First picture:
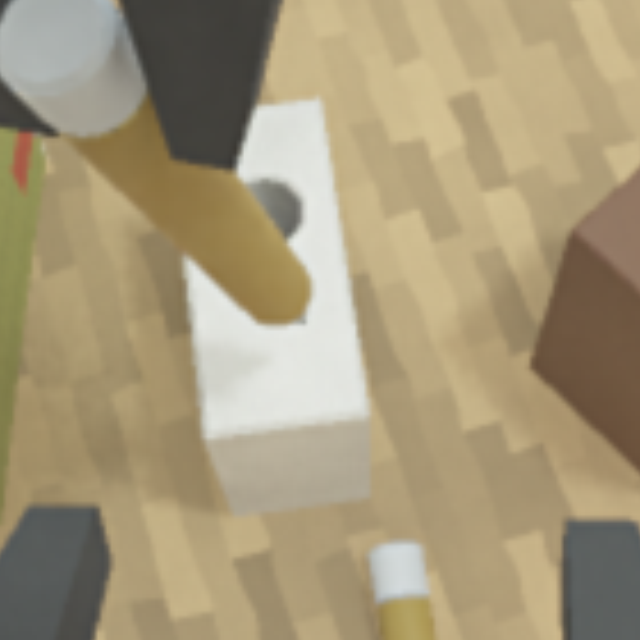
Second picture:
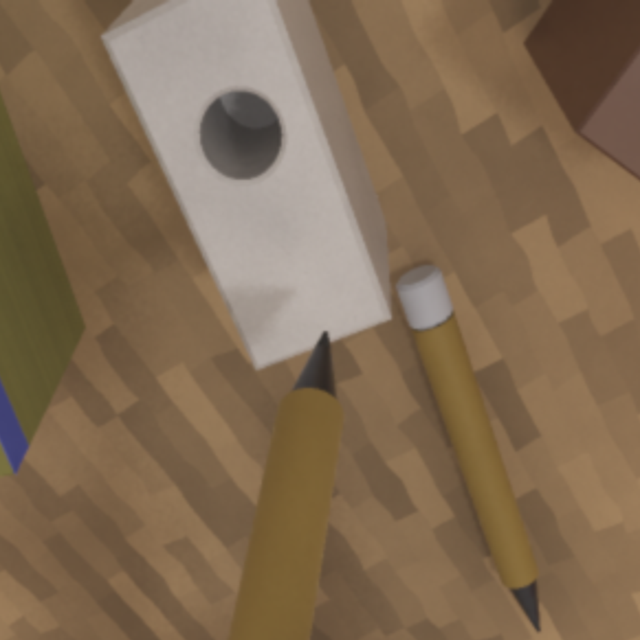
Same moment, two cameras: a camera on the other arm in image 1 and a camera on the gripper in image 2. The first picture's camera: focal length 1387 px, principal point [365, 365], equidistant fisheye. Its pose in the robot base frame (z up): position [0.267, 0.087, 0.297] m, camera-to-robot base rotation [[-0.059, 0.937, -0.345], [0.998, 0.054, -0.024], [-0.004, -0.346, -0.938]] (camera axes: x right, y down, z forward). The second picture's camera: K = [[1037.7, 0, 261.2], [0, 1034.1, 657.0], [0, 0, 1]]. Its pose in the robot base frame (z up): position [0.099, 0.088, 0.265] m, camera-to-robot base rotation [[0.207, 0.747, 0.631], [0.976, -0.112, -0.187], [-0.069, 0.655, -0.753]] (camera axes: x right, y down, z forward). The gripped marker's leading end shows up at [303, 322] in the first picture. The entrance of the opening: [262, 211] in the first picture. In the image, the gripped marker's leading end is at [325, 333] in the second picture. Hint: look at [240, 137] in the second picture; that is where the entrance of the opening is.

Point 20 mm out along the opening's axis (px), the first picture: [255, 162]
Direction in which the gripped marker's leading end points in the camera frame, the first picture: [0.13, 0.17, 0.98]
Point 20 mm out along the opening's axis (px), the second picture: [230, 170]
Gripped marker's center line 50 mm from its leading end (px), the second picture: [290, 522]
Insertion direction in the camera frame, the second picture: [0.07, -0.65, 0.75]
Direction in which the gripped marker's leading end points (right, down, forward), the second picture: [0.15, -0.79, 0.60]
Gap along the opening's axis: 21.3 mm
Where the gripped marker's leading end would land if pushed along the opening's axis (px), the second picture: [328, 289]
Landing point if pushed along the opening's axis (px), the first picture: [308, 365]
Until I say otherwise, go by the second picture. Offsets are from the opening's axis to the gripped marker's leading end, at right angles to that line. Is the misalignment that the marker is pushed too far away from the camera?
Yes
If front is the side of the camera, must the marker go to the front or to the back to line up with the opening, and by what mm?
To the front, 25.4 mm.
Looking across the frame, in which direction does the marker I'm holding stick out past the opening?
To the right.
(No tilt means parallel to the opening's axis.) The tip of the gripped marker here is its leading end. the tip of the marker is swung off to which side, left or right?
right
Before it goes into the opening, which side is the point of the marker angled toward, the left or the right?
It's angled toward the right.
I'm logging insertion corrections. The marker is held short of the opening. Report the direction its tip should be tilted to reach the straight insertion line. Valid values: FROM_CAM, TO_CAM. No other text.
FROM_CAM
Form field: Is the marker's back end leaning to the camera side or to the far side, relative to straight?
The back end leans 12° to the far side.
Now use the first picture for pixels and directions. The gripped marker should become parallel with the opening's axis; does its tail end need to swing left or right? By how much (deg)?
Right, 9°
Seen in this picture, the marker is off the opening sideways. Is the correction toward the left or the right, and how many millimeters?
Toward the left, 4.4 mm
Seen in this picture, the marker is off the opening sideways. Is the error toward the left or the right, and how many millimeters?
Toward the right, 4.4 mm
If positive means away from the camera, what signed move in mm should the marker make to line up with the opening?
+32.8 mm
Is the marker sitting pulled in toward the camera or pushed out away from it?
Pulled in toward the camera, 32.8 mm.
